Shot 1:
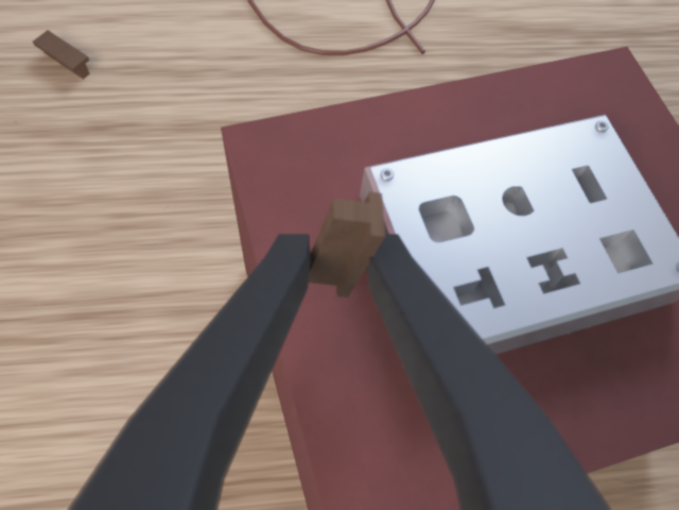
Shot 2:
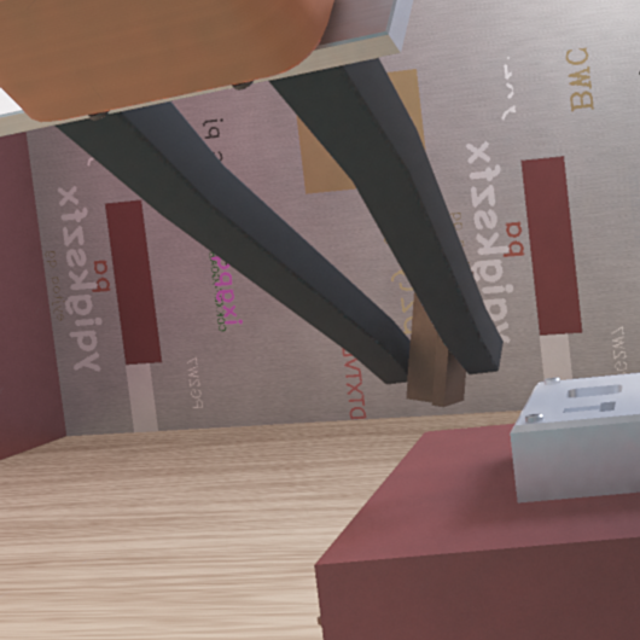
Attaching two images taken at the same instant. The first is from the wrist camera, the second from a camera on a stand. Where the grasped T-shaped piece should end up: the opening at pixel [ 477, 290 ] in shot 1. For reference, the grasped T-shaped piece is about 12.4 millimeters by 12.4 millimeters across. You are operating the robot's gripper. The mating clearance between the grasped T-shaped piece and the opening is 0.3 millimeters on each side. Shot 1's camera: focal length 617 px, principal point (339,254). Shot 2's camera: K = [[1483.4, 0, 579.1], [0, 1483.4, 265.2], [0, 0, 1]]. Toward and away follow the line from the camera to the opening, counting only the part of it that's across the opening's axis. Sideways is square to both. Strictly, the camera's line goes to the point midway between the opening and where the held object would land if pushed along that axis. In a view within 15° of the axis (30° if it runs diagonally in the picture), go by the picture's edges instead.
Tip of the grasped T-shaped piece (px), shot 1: (326,275)
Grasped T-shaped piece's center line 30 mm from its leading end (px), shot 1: (354,220)
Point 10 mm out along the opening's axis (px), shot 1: (486,276)
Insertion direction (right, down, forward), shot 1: [-0.06, 0.44, 0.90]
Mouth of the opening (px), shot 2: (589,408)
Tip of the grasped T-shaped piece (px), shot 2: (432,400)
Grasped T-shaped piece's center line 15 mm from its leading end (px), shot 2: (436,343)
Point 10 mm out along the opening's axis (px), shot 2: (585,368)
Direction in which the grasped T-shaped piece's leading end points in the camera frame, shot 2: [-0.08, 0.99, 0.09]
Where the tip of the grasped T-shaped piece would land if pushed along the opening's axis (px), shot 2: (433,412)
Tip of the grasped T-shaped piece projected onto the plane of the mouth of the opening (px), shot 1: (326,280)

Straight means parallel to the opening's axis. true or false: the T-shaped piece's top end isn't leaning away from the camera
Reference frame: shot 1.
false

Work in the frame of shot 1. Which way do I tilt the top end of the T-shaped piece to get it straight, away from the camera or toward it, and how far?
Toward the camera, 7.0 degrees

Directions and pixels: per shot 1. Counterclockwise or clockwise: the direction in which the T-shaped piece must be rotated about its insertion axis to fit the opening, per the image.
counterclockwise

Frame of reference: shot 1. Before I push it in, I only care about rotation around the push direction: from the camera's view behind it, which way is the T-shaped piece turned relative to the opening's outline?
Clockwise

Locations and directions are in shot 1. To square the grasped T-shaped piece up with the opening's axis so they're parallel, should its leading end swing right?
Yes

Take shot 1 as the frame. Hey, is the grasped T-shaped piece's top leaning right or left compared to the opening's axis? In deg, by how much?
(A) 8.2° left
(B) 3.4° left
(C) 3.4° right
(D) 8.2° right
D

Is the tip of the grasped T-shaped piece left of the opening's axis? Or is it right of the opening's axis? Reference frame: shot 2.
Left

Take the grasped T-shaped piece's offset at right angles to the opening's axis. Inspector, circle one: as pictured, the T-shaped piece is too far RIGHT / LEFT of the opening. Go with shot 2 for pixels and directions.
Left
